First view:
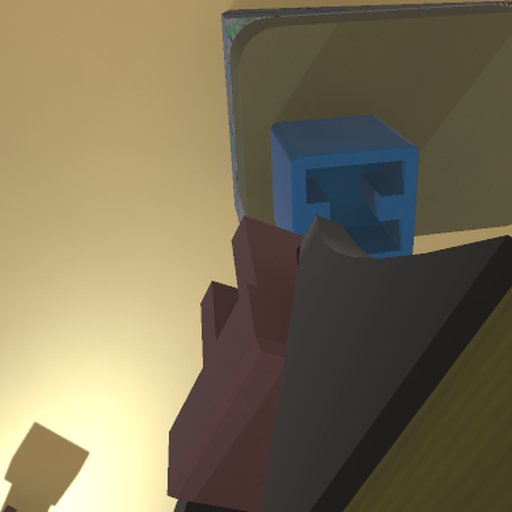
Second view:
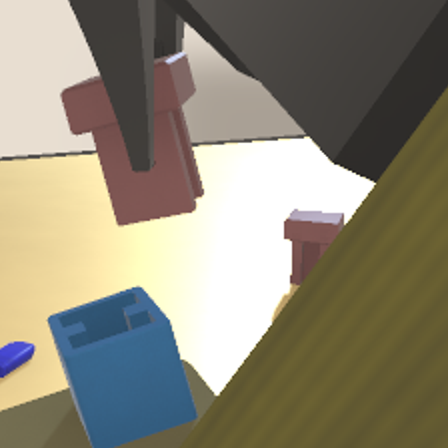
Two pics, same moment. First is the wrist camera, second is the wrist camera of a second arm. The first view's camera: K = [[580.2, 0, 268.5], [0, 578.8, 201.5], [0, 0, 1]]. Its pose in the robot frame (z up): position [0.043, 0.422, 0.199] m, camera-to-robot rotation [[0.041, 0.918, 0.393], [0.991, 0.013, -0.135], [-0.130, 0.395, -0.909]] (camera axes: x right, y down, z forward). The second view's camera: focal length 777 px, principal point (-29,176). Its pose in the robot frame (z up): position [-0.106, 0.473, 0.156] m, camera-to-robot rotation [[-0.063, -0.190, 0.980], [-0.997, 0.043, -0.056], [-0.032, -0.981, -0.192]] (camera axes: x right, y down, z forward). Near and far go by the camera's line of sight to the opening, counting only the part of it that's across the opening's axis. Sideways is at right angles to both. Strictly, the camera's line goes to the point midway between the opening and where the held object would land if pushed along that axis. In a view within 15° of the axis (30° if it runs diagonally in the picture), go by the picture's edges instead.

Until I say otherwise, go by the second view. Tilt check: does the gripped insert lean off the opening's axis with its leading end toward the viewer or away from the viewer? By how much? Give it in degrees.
Toward, 5°
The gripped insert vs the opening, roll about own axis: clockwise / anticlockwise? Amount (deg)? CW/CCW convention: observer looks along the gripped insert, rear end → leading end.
Clockwise, 27°
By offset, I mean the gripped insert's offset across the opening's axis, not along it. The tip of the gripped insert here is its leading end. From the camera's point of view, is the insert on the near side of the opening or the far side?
The far side.
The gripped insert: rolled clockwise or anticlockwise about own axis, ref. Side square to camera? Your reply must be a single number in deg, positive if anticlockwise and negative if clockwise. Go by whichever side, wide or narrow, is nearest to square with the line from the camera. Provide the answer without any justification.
-14
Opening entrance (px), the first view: (355,211)
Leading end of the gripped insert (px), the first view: (271,276)
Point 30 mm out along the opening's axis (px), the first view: (401,274)
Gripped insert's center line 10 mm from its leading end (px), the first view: (278,309)
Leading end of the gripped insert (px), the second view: (162,209)
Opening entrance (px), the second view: (104,319)
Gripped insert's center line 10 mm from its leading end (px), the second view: (152,174)
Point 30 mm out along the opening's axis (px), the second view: (74,221)
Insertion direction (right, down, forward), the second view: [0.31, 0.93, 0.20]
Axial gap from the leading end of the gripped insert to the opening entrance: 0.0254 m
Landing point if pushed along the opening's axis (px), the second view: (185,291)
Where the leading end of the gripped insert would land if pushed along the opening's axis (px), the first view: (253,221)
